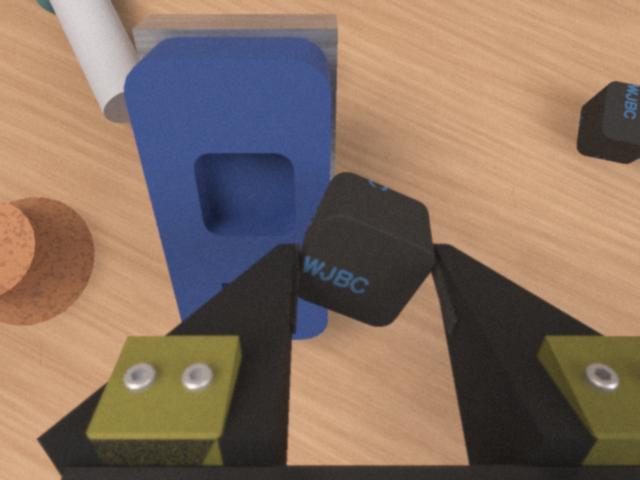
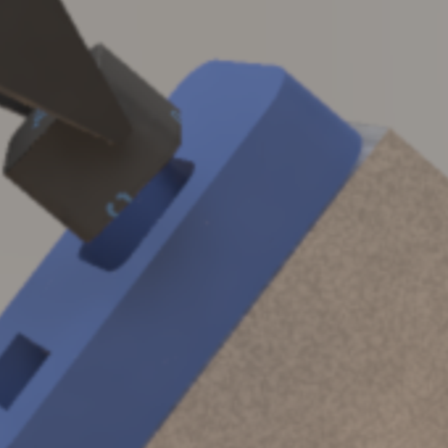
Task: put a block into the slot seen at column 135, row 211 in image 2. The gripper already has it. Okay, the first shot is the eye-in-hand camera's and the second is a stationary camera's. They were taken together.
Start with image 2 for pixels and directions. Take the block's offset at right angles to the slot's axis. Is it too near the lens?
Yes
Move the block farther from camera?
Yes
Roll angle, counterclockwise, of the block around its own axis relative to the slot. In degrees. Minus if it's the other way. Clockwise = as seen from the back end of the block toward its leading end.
-22
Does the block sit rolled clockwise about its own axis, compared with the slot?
Yes
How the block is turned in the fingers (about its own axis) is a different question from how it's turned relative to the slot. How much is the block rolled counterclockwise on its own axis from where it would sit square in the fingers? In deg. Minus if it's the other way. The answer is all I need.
-22
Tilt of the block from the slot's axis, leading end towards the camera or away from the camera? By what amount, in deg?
7° towards
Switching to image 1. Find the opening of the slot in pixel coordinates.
[246, 197]
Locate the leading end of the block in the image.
[364, 227]
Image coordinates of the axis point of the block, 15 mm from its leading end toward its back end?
[361, 260]
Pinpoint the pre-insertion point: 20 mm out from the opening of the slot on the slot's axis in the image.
[237, 235]
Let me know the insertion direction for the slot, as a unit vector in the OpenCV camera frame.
[0.00, -0.60, 0.80]
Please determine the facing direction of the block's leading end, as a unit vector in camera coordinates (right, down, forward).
[0.12, -0.58, 0.81]
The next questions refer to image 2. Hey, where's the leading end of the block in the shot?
[133, 176]
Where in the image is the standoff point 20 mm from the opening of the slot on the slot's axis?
[65, 154]
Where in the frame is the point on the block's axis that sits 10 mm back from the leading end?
[95, 143]
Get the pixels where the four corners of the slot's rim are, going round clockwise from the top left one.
[152, 152], [202, 163], [116, 275], [72, 256]
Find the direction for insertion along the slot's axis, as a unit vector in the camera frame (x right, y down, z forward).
[0.77, 0.62, 0.17]
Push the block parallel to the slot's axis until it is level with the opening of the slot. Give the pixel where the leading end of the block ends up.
[196, 228]
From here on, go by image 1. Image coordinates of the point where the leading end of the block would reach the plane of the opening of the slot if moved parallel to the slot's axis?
[359, 195]
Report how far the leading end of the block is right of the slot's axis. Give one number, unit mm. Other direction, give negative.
+34.4
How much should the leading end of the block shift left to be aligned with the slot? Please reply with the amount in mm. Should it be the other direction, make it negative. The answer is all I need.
+34.4
